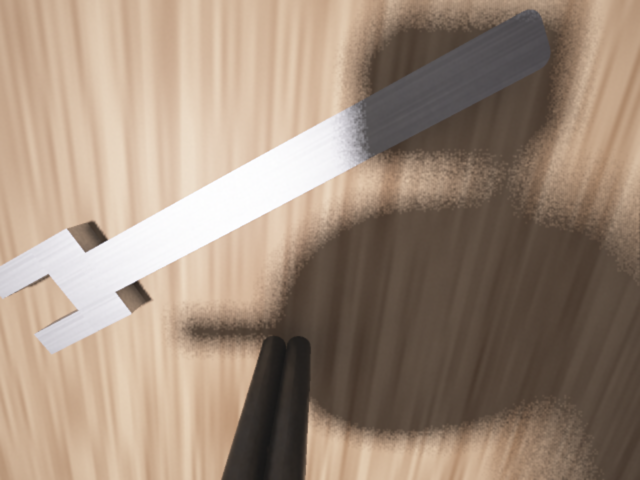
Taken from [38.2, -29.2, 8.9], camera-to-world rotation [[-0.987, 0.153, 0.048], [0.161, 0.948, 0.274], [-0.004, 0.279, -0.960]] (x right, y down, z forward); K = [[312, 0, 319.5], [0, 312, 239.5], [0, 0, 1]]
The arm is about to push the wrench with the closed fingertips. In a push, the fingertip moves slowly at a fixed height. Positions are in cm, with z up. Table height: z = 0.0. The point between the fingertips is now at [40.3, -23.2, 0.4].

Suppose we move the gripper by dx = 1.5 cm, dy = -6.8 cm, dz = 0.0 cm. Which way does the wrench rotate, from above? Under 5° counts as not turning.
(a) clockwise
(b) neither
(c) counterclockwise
a
